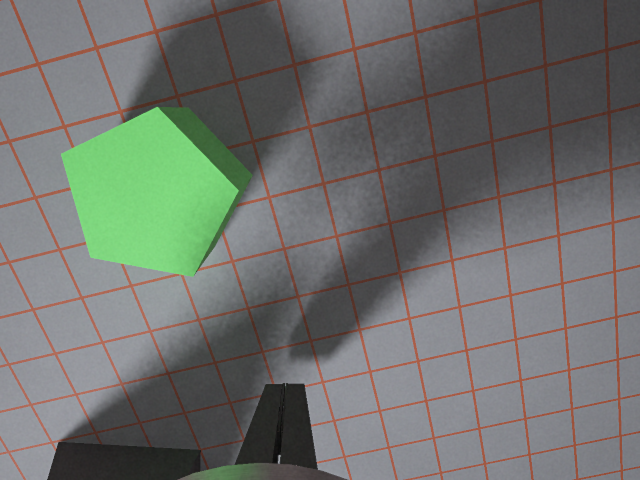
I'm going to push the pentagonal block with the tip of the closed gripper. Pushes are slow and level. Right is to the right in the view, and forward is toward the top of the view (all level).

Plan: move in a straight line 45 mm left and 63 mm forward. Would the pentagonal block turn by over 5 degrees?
Yes.
